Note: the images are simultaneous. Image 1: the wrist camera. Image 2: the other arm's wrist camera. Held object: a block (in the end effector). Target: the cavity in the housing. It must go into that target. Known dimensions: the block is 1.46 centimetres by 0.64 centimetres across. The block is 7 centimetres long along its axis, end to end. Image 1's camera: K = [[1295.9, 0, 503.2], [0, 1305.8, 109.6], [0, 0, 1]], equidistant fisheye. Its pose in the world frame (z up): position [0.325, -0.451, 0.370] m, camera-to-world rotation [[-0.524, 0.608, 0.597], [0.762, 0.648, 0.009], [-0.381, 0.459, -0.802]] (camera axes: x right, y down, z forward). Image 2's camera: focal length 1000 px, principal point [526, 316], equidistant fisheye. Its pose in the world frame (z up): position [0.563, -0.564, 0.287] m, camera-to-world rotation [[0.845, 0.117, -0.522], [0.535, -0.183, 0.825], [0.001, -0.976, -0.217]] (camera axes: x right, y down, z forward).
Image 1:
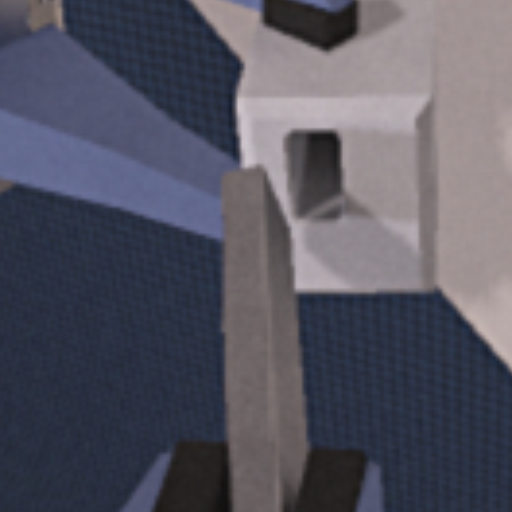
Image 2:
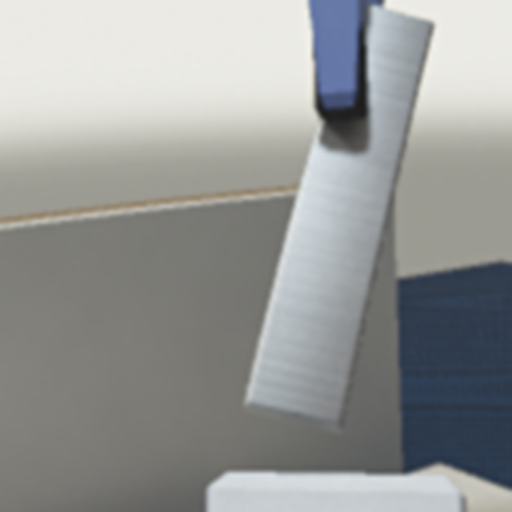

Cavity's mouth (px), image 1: [316, 178]
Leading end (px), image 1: [257, 203]
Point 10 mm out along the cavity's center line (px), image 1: [310, 217]
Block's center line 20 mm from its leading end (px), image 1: [261, 306]
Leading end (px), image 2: [292, 418]
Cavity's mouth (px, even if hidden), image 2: [309, 477]
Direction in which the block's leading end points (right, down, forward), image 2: [-0.16, 0.93, -0.34]
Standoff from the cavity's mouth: 8 mm
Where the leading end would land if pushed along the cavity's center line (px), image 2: [291, 474]
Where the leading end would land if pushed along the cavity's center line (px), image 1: [263, 172]

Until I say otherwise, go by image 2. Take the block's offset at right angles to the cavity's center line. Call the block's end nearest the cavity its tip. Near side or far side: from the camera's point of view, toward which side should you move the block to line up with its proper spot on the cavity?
Far side

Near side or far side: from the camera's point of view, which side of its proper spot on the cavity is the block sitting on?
Near side

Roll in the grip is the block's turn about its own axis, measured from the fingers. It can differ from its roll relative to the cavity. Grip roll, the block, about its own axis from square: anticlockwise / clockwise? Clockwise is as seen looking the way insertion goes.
Anticlockwise

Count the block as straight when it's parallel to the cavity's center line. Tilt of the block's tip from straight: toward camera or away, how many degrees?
Toward, 6°

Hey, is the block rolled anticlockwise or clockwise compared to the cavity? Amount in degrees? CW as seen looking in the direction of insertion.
12 degrees anticlockwise

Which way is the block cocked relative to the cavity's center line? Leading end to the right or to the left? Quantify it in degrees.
11 degrees left

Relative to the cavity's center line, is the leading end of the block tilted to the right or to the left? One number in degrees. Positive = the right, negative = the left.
-11

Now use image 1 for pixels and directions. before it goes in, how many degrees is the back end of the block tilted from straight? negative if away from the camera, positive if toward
-8°

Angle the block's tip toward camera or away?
away
